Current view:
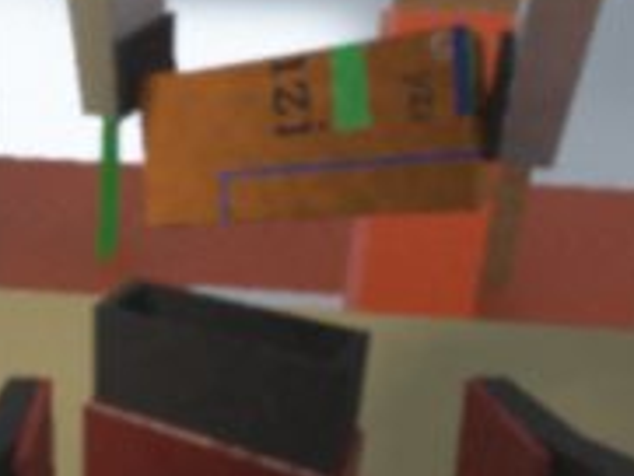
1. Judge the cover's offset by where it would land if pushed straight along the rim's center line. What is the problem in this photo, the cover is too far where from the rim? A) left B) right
B

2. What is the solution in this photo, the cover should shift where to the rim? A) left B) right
A

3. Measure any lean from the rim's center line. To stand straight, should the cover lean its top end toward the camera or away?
toward

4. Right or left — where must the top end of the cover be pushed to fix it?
It must be pushed to the right.

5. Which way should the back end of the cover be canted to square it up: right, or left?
It should be canted right.
